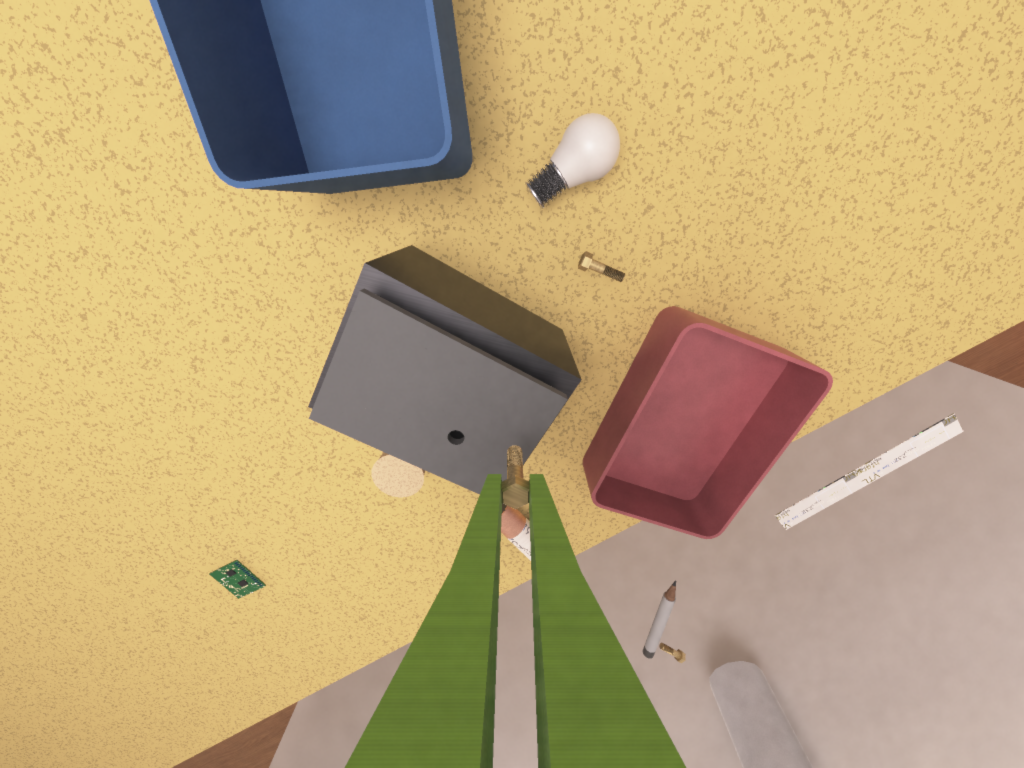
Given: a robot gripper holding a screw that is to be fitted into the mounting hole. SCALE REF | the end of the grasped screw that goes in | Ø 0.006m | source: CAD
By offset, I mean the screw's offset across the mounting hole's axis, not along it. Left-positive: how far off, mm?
-25 mm
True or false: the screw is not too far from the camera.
True
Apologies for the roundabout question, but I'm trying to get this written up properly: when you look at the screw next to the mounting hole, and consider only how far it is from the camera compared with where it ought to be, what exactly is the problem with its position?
It's too close to the camera
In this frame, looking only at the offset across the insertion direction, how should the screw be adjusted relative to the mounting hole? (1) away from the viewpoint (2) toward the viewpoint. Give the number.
1
